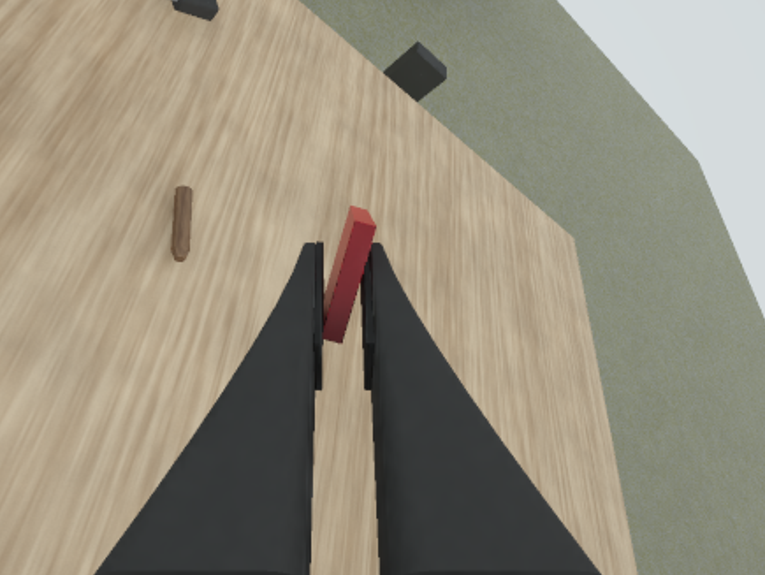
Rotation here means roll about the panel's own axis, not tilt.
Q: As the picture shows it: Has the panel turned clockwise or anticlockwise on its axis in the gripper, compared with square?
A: Clockwise
